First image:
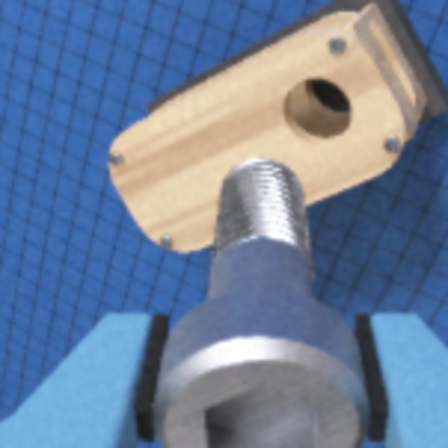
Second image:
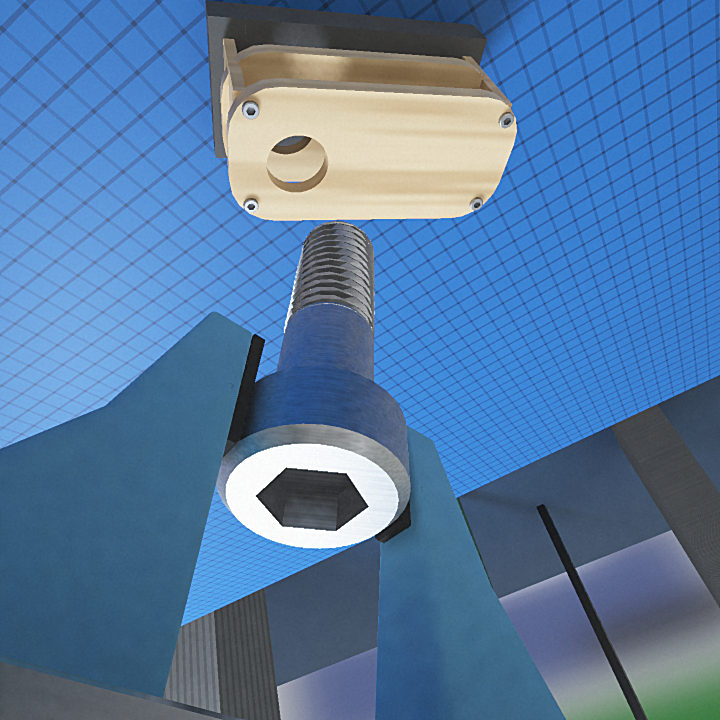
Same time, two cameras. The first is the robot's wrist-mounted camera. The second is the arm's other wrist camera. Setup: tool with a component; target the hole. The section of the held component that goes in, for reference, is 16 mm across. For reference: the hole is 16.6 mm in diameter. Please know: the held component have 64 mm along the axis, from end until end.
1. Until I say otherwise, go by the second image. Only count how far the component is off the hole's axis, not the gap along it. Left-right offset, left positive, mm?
-3 mm

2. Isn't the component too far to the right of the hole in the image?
Yes

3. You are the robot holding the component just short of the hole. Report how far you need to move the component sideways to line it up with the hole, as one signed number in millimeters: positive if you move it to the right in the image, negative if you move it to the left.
-3 mm

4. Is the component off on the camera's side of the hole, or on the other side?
the camera's side

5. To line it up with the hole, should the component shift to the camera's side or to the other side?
the other side

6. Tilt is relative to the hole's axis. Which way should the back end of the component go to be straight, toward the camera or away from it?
Away from the camera, by 14.3°.

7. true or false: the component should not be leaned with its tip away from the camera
true

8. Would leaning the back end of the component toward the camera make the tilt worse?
Yes

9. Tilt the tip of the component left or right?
Left

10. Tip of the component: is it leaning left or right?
Right.

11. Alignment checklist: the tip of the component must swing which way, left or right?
left
